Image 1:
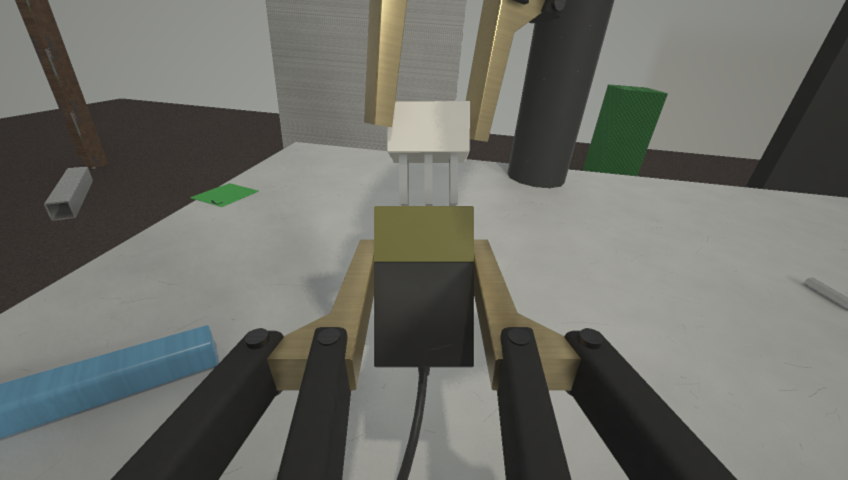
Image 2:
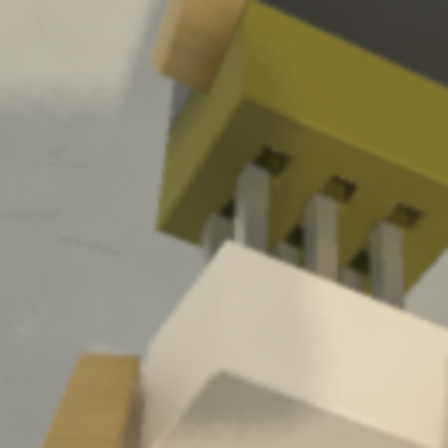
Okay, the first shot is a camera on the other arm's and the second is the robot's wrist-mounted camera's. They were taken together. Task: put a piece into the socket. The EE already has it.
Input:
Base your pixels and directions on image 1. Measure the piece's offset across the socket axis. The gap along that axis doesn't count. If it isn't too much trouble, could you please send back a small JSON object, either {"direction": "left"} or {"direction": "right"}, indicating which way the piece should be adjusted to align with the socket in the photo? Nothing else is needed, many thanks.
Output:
{"direction": "left"}
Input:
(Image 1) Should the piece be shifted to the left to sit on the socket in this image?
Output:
Yes
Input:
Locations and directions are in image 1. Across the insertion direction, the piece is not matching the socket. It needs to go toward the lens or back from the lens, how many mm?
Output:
Toward the lens, 1.4 mm.
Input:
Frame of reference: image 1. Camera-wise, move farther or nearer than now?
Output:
Nearer
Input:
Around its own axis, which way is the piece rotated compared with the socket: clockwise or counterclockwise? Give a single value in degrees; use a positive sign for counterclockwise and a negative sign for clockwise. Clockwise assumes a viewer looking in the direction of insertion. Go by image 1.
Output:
-2
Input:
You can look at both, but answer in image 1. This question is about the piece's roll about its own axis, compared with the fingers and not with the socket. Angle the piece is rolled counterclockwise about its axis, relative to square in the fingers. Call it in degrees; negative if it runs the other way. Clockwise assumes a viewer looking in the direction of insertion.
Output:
-29
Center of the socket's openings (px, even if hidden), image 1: [424, 208]
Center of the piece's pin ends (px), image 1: [428, 205]
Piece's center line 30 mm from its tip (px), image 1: [428, 113]
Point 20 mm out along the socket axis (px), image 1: [424, 146]
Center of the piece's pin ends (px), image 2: [301, 228]
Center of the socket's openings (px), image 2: [320, 217]
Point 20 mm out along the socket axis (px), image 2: [320, 359]
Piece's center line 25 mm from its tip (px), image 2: [298, 413]
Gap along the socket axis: 1.2 mm
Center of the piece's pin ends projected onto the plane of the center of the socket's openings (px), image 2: [301, 220]
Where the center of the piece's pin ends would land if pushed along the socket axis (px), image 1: [428, 208]
